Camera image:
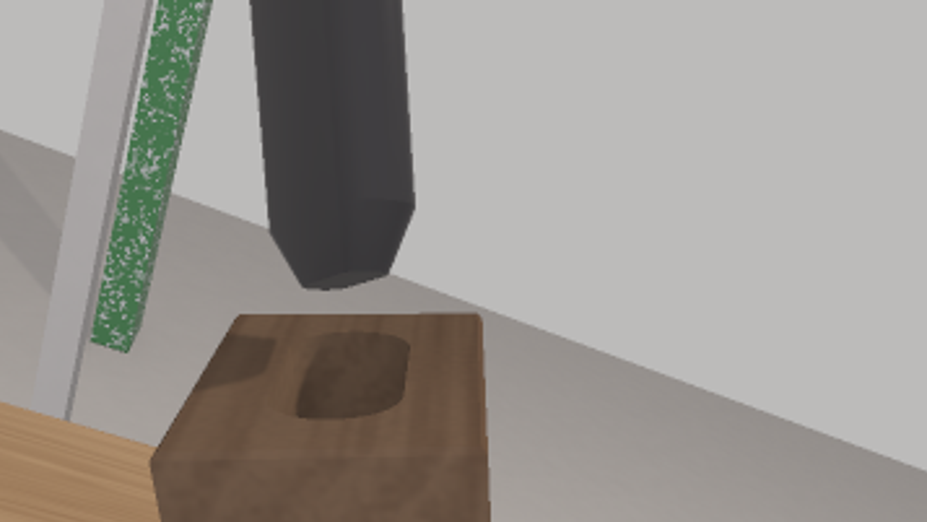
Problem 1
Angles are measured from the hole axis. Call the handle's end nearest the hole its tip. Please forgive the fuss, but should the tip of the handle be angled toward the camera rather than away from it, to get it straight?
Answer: No
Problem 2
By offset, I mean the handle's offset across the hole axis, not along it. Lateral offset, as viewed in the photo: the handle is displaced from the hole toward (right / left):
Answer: Right
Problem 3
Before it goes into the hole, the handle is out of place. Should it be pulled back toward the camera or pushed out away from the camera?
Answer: Pulled back
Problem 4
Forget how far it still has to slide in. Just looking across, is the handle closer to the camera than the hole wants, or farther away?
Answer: farther away
